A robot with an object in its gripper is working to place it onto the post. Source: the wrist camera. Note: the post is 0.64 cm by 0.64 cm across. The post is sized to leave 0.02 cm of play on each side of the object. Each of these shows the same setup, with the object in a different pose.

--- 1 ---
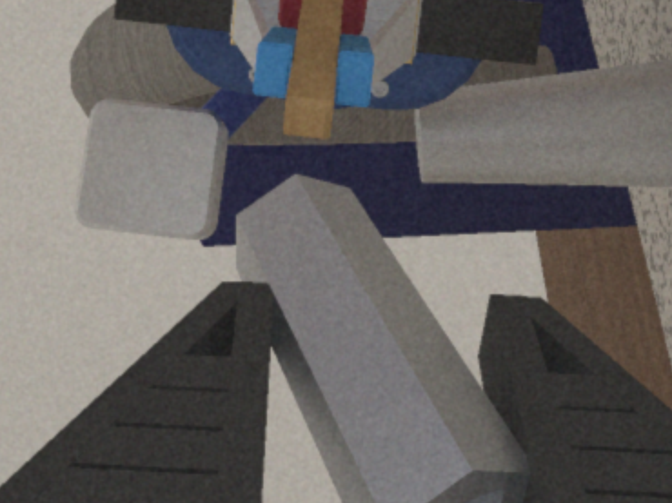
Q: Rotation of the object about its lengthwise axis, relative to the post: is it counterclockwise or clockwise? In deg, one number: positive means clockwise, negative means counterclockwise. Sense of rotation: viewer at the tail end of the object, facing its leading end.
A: -2

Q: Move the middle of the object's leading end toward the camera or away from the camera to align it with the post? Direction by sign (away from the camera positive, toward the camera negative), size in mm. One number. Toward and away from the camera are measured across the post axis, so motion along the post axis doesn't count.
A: +5.8
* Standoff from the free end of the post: 26.2 mm

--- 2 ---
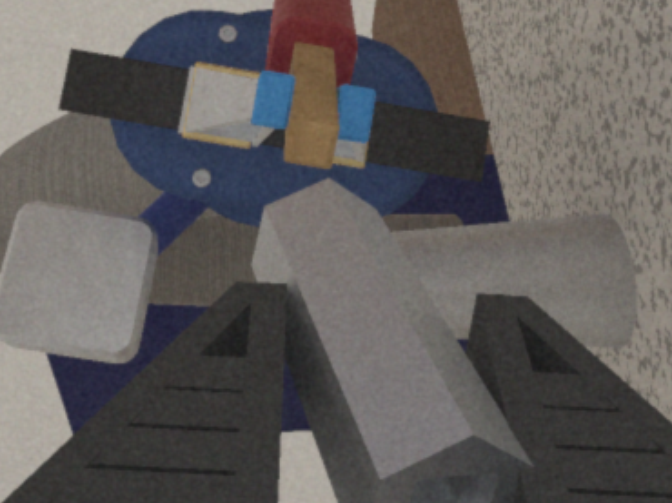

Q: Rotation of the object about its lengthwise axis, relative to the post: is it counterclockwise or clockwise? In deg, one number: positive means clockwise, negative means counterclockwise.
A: +1

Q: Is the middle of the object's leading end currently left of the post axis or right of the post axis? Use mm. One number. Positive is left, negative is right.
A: -0.2

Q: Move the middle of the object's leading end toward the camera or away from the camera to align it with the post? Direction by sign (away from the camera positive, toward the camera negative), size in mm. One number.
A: +1.2
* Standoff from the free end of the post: 23.3 mm

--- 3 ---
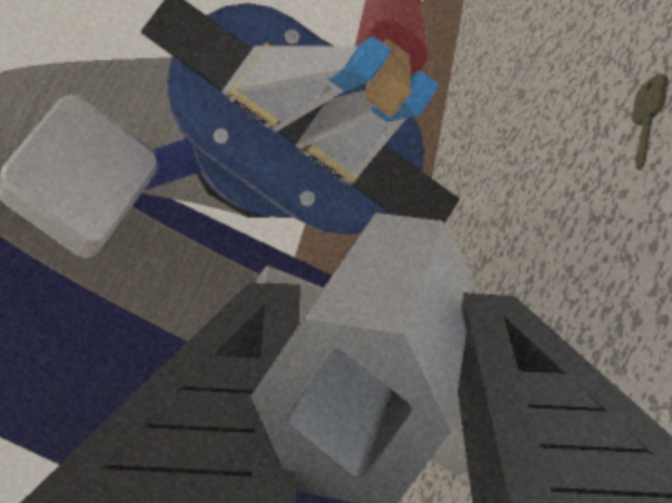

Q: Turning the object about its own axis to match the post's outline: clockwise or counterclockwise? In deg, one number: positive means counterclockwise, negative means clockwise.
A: -3

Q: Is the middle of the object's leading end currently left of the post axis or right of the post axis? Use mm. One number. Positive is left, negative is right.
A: -2.9

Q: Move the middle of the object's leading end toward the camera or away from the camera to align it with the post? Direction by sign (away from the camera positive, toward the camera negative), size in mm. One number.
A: +0.3
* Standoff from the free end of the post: 71.1 mm

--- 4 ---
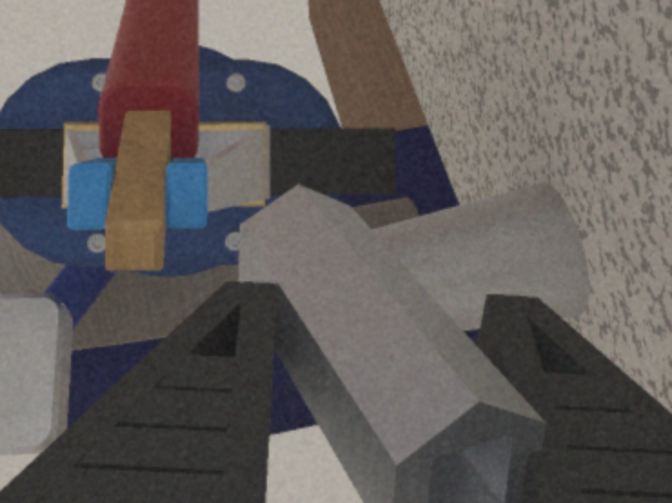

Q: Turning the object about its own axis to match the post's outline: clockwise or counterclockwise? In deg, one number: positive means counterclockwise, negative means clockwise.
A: 0

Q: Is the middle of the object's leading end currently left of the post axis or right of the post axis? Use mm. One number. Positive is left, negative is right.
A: -17.1

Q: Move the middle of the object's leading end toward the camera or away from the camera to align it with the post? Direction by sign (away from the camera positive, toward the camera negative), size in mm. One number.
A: +3.3
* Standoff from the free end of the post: 5.6 mm

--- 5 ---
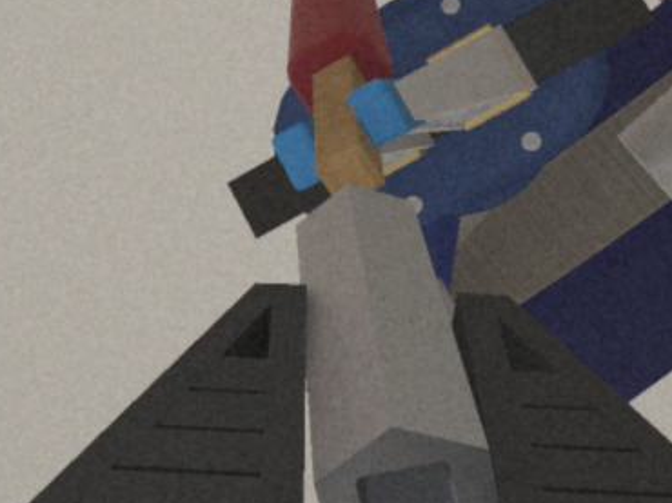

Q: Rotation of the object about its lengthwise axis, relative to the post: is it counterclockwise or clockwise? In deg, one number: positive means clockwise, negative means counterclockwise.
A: +20

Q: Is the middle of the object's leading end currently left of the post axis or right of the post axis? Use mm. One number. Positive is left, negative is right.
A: -0.5

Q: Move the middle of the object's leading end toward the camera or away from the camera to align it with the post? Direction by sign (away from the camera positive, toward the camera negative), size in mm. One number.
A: -1.1
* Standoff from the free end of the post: 11.6 mm

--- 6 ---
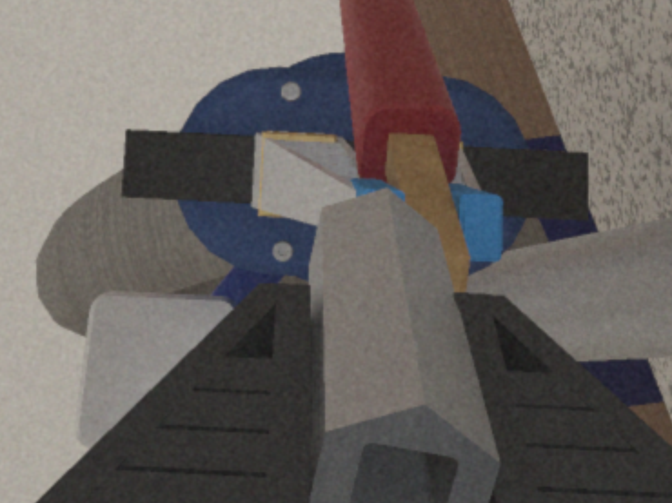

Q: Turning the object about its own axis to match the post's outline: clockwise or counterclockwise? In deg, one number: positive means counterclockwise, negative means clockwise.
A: +8

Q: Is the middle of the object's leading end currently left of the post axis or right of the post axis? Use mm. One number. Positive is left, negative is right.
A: +6.4

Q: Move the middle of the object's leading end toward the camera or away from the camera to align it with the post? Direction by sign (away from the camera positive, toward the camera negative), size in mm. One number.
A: +5.9
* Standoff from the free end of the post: 0.5 mm

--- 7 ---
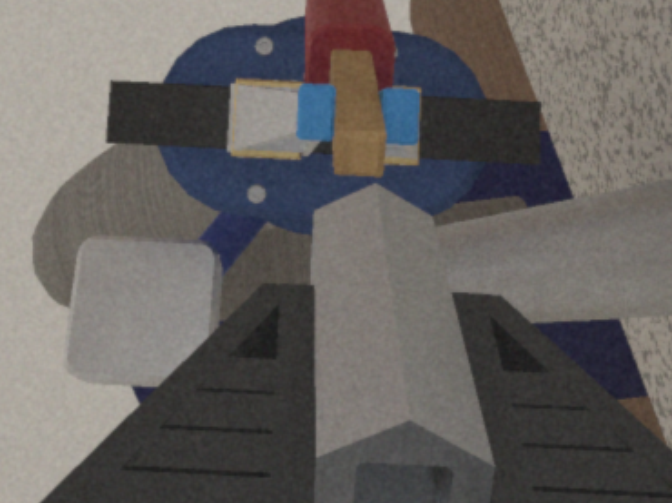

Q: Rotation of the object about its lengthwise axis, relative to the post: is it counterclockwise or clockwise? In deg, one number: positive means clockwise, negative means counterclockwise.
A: 0

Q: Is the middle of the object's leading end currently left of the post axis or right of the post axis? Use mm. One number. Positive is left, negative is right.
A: 0.0

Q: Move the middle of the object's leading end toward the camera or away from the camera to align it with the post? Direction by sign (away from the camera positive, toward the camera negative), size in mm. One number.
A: 0.0
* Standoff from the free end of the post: 19.9 mm

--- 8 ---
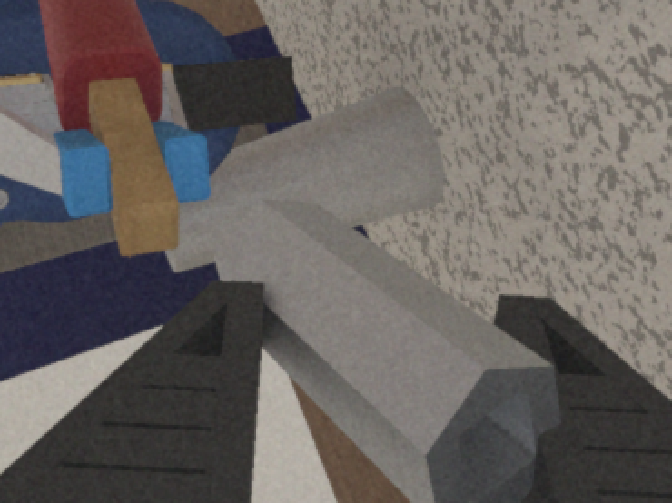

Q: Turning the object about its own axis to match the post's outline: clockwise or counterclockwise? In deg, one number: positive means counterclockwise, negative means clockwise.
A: -12

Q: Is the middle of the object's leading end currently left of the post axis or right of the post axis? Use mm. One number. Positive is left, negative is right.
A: -10.9

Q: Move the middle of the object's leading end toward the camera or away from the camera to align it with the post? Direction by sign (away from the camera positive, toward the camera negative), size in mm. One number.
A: -3.3
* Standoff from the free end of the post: 7.0 mm
